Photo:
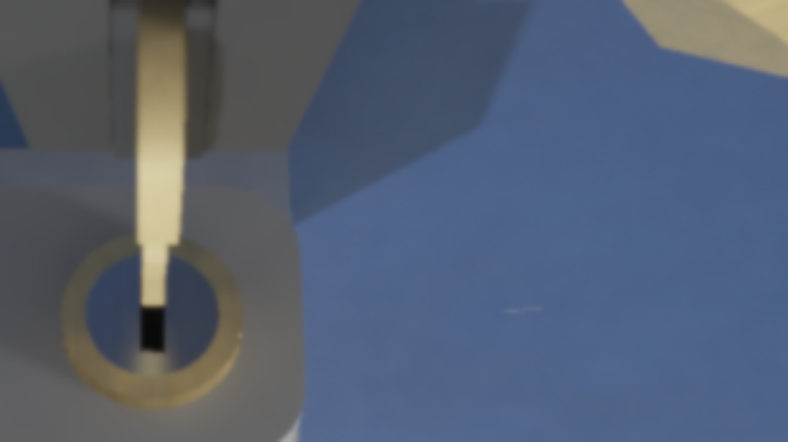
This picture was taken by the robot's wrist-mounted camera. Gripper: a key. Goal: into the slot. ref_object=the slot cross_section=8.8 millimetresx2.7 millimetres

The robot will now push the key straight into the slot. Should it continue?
Yes. It's lined up and straight, so slide it straight in.
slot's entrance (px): x=152, y=313
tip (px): x=153, y=285
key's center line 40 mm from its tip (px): x=159, y=67
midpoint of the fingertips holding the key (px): x=158, y=99
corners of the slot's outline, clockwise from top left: x=139, y=275, x=164, y=275, x=164, y=352, x=139, y=352
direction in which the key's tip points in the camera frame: [0.02, 0.35, 0.94]
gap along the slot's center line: 7.1 mm
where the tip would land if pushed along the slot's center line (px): x=152, y=313
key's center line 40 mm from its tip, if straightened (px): x=159, y=67
